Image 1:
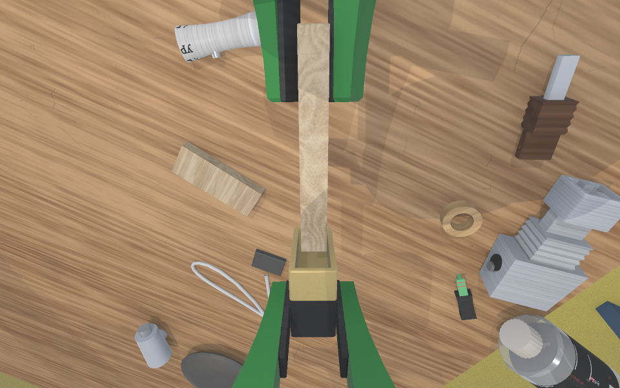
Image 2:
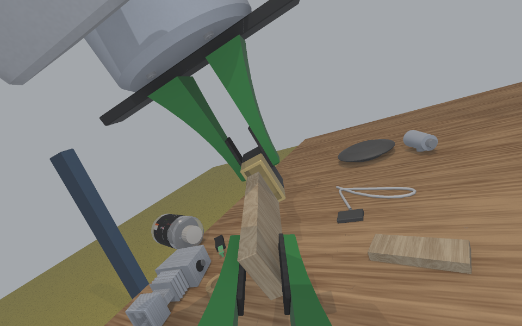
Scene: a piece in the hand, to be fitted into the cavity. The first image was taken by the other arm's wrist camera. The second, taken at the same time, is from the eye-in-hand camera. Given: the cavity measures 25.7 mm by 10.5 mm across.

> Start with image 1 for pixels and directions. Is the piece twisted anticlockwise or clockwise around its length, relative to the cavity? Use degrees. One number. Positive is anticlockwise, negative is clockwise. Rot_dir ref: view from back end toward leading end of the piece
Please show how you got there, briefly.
Across its leading end, its midline runs from (302, 234) to (325, 234)
Matched to the cavity, that would run from (302, 234) to (325, 234)
So it's rolled about 0°
Answer: 0
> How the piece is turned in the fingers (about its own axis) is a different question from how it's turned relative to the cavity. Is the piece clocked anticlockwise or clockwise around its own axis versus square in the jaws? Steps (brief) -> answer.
Across its leading end, its midline runs from (302, 234) to (325, 234)
Square in the fingers, that would run from (304, 232) to (323, 237)
So it's rolled about 29° anticlockwise
Answer: anticlockwise
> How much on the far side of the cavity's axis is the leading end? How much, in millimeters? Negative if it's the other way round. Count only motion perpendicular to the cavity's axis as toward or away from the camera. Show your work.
Image 1: leading end at (313, 234), cavity at (312, 245)
Image 2: leading end at (263, 189), cavity at (263, 185)
Let g be the gap along the axis, d the offset away from image 1's camera, and s the offset to the right in image 1
s ≈ 0.3 mm
In image 1 it looks 3.6 mm out along the axis: 0.87 g + 0.49 d = 3.6
In image 2 it looks -0.2 mm across the axis (right is positive): 0.49 d - 0.87 s = -0.2
Solving: g = 4.1 mm, d = 0.1 mm
Answer: 0.1
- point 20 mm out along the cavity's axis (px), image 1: (312, 188)
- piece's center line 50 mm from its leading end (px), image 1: (313, 68)
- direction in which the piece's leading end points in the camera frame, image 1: [0.01, 0.94, 0.33]
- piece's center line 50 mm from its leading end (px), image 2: (263, 259)
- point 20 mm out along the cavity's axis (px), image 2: (263, 205)
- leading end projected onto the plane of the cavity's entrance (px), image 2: (263, 186)
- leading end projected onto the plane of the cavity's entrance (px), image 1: (313, 245)
